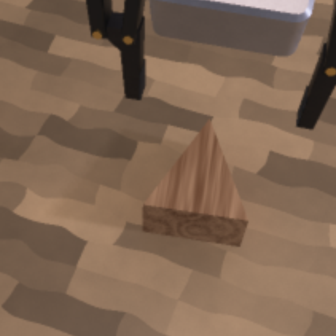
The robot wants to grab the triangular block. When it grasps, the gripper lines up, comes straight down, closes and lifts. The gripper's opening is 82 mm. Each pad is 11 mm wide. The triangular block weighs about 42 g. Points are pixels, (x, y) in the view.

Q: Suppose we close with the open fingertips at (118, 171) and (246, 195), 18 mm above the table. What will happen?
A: It's held firmly, and lifts cleanly.
